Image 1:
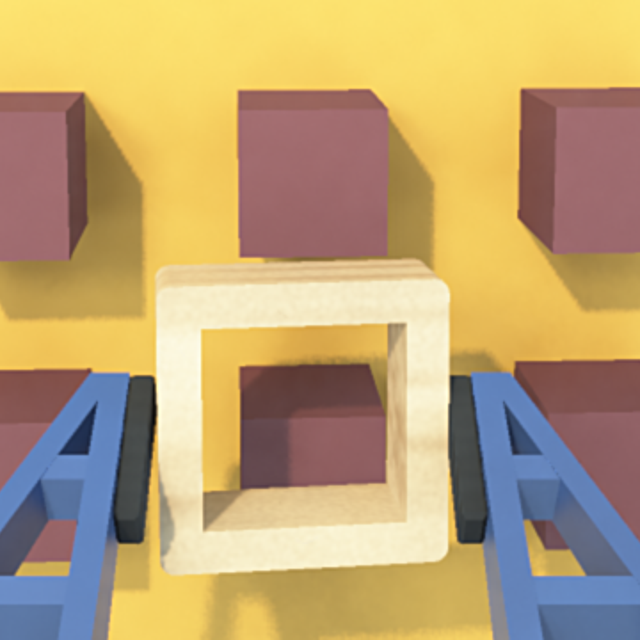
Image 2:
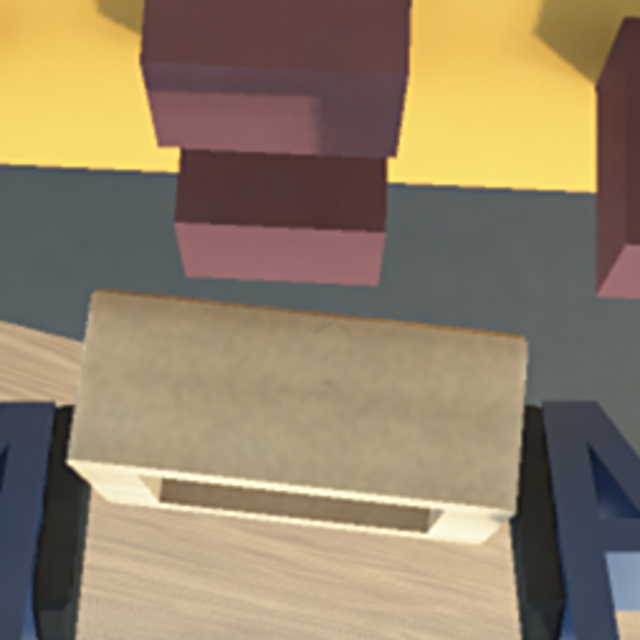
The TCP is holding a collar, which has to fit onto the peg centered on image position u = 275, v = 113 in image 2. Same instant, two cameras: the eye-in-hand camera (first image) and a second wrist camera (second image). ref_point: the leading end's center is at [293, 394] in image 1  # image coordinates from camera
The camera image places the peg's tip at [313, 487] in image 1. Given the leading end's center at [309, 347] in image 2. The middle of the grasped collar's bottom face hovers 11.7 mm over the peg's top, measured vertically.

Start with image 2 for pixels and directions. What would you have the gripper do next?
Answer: Tilt the collar's rear end 3.5° right and 2.9° towards the camera, pivoting on its leading end. Move the collar 3.0 mm left and 14.9 mm towards the camera. Then push it straight on.
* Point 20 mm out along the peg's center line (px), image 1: [325, 570]
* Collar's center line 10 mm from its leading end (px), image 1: [304, 425]
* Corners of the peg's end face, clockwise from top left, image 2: [139, 62], [409, 74], [396, 158], [157, 147]
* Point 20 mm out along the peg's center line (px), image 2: [257, 428]
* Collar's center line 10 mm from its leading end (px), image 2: [292, 495]
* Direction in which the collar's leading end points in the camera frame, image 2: [0.11, -0.94, 0.31]
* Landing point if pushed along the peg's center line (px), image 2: [317, 185]
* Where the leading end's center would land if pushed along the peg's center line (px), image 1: [288, 359]
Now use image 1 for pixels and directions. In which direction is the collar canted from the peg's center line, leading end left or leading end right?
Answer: Left
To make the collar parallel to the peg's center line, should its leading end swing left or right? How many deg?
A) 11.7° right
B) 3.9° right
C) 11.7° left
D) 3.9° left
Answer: B
